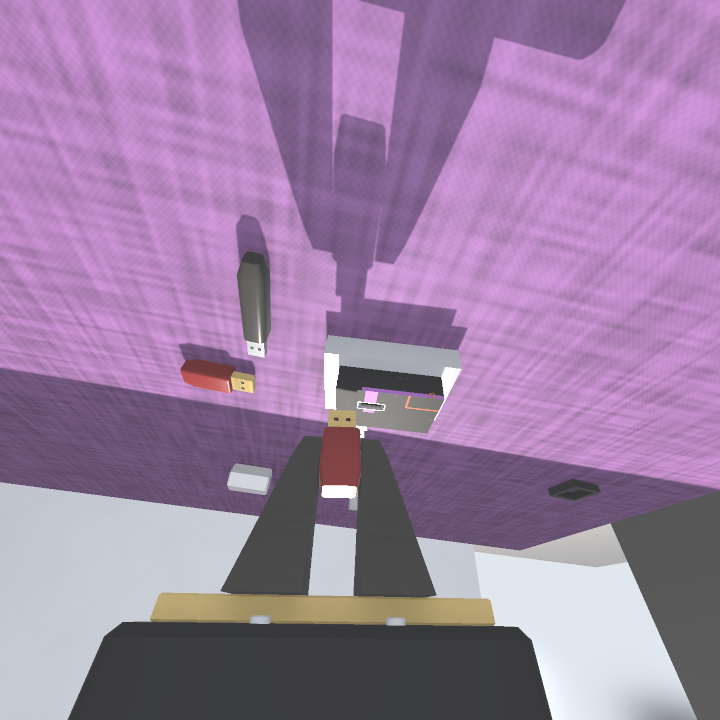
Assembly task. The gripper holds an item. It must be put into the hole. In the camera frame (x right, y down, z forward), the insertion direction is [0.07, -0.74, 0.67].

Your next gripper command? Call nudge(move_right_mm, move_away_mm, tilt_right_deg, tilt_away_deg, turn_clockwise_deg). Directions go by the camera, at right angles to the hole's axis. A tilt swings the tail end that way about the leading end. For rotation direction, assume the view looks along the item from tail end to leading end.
nudge(12.9, 3.2, -5, 12, 0)
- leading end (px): (342, 413)
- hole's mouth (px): (371, 406)
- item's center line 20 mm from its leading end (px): (340, 450)
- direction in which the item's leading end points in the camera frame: [-0.03, -0.59, 0.80]
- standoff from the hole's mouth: 7.5 mm
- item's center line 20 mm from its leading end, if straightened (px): (336, 455)
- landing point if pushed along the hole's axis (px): (344, 399)
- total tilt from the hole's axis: 13 degrees
